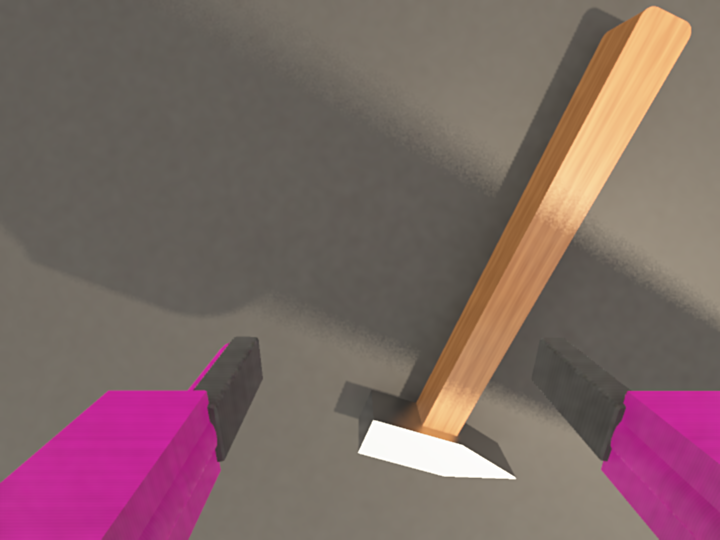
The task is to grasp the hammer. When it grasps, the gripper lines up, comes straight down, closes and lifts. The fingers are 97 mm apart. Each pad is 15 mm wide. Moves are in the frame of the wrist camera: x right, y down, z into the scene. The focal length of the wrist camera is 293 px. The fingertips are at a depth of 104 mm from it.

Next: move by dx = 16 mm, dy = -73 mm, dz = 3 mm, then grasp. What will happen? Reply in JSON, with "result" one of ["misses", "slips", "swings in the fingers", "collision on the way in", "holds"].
{"result": "collision on the way in"}

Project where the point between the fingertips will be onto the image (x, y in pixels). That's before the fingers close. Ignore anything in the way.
[440, 155]

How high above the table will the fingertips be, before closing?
13 mm

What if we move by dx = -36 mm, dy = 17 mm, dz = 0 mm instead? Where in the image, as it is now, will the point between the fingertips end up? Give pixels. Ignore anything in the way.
[298, 406]

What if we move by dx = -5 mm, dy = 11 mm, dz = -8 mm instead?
[386, 399]

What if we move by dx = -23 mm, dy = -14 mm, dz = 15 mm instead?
[337, 314]
